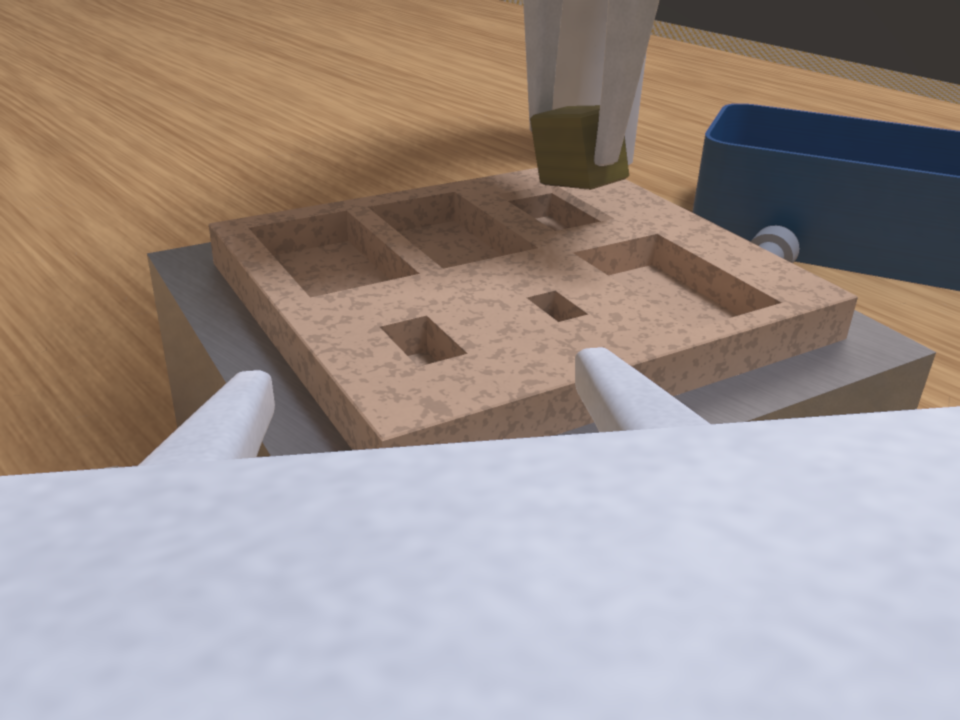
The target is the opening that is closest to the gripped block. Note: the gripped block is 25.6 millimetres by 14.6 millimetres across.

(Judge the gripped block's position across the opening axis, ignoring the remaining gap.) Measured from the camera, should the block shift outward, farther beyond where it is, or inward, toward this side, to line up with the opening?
Outward

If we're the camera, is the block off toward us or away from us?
toward us

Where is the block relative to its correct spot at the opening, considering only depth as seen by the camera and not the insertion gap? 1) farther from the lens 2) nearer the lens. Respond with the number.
2

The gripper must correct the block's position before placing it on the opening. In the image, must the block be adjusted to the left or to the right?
To the left

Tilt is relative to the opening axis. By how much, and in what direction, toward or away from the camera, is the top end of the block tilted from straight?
9° away from the camera

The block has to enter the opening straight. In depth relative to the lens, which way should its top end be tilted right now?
Toward the lens

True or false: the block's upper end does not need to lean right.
false

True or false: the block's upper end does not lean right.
true
